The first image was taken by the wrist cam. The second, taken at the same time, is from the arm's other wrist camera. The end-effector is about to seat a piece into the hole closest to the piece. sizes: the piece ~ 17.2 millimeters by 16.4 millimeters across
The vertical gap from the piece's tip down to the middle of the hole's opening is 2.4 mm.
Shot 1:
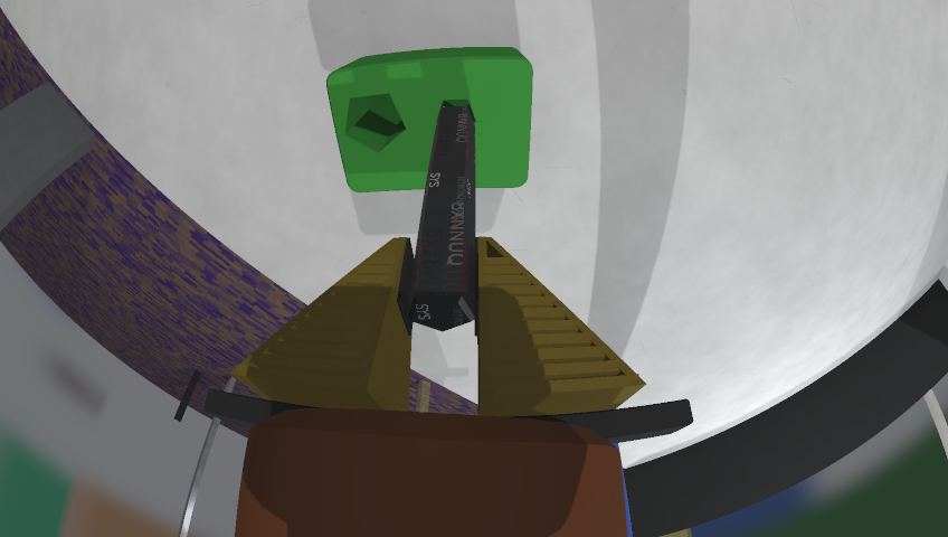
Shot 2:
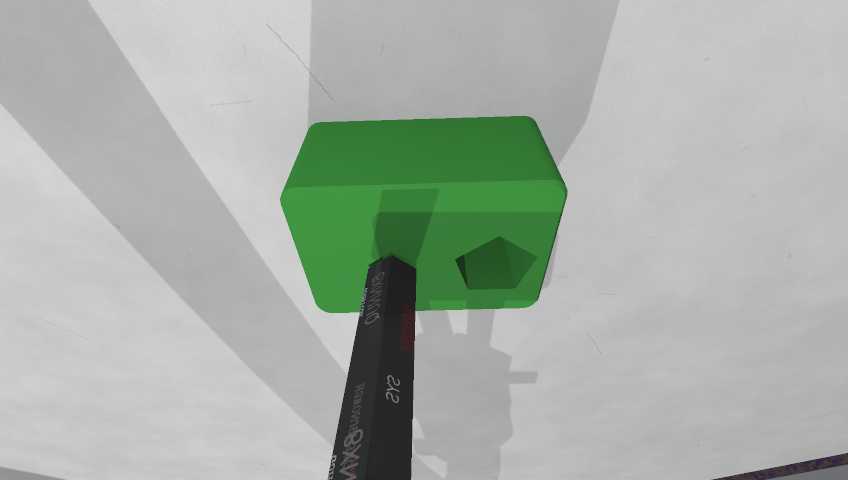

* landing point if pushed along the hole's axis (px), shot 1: [455, 118]
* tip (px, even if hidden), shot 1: [455, 120]
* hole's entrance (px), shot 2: [393, 270]
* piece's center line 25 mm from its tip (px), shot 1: [452, 150]
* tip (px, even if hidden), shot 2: [392, 273]
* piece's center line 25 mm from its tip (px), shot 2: [387, 323]
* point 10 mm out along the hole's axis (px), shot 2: [392, 291]
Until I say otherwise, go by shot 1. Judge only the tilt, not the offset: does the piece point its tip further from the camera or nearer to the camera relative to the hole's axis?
nearer
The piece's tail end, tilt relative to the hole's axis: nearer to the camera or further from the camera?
further
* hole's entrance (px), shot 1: [455, 116]
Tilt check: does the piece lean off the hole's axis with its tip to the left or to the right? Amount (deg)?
3° left
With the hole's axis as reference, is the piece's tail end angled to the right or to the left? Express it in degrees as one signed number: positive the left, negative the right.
-3
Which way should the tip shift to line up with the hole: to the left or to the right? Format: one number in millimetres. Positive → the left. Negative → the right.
0
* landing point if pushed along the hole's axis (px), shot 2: [393, 268]
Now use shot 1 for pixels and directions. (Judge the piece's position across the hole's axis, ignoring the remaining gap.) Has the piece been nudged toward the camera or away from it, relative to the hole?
Away from it
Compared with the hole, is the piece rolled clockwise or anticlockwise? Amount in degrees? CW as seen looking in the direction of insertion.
2° clockwise
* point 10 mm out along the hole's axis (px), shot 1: [453, 123]
